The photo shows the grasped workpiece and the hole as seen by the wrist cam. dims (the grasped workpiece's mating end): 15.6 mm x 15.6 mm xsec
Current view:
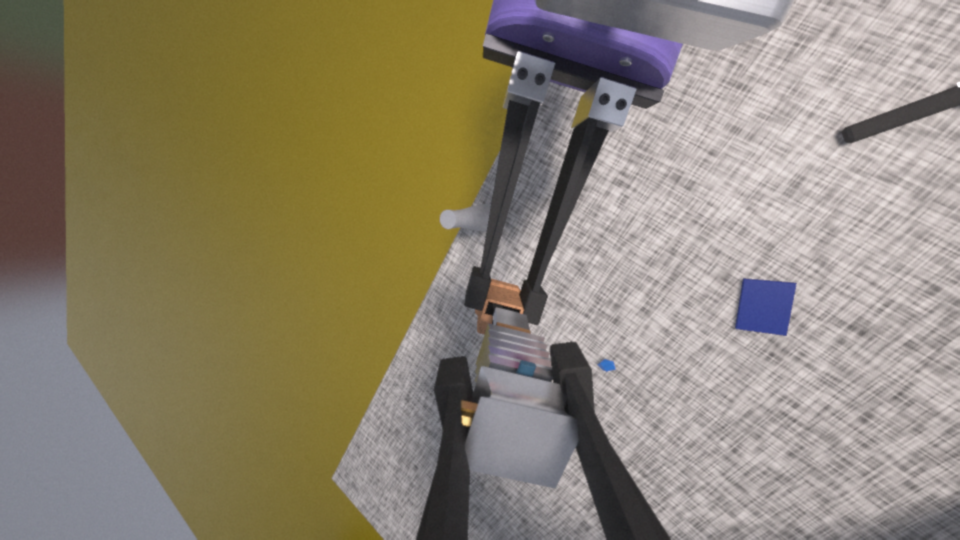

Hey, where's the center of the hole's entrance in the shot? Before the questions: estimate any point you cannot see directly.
[500, 320]
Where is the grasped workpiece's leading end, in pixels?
[506, 323]
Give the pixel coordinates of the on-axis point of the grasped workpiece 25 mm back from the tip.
[509, 352]
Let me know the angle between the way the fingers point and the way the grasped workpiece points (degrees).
3.9
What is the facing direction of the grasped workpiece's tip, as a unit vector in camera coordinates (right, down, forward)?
[0.02, -0.34, 0.94]
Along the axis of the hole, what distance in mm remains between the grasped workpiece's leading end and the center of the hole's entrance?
9 mm
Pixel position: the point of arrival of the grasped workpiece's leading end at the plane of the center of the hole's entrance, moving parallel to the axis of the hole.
[505, 316]
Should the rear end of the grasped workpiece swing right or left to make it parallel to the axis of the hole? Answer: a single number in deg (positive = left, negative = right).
-1.4
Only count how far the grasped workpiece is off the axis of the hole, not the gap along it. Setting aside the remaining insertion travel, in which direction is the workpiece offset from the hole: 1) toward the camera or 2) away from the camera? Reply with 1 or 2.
1
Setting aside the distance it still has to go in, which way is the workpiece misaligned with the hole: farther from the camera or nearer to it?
Nearer
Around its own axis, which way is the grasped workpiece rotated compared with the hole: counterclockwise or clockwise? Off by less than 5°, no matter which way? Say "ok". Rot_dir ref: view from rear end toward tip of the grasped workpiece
ok
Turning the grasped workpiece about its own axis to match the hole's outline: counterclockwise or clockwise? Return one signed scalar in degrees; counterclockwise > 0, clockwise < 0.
-0.5
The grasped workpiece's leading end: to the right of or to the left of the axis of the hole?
right
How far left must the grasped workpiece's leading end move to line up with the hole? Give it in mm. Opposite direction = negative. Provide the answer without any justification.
3
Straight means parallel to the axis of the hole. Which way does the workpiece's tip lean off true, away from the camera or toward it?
Toward
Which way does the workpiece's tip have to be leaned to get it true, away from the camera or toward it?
Away
